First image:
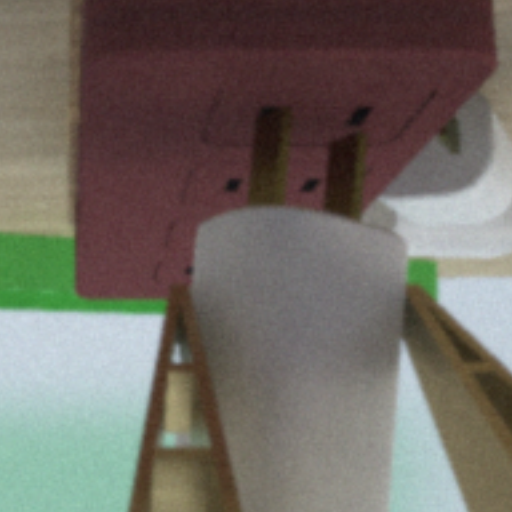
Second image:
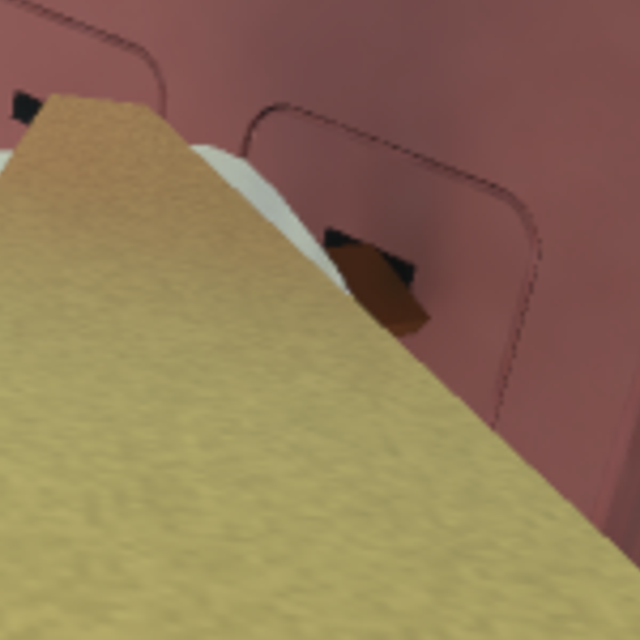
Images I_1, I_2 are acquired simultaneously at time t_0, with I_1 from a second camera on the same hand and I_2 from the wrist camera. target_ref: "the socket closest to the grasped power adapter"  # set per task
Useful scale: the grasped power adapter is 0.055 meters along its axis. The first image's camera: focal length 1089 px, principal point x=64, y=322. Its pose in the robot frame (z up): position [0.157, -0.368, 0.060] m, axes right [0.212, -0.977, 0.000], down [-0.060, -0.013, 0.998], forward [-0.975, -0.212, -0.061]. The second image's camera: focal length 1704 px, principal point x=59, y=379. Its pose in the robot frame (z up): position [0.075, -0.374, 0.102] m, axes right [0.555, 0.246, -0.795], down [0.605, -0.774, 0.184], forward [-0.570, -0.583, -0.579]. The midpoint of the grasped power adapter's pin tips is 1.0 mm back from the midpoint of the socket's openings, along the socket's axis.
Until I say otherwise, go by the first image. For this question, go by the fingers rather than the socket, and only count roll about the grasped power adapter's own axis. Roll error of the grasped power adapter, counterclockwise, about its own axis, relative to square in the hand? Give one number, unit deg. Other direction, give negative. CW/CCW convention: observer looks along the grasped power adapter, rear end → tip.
-26
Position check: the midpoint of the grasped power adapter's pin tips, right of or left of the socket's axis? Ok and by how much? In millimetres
0.1 mm left
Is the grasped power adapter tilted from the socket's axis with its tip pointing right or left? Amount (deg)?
7° right
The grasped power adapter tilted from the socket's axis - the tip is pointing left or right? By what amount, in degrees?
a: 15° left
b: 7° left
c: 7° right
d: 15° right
c
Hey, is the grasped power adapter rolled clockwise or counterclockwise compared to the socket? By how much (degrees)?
26° clockwise
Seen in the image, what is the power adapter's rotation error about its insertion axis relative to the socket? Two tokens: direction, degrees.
clockwise 26
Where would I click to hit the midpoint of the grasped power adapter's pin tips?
x=312, y=124
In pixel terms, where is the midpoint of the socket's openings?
x=312, y=117
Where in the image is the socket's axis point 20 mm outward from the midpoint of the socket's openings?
x=318, y=258
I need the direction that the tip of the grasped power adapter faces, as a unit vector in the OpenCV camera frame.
[0.12, -0.98, 0.17]
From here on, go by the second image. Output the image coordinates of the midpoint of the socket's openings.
x=347, y=350
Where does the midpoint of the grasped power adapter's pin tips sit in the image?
x=337, y=352
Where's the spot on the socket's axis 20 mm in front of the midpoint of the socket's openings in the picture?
x=139, y=429
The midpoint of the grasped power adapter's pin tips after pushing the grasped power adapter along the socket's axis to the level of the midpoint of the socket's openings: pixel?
x=347, y=349
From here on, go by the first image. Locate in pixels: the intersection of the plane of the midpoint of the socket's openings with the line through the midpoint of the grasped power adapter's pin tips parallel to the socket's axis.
x=311, y=117
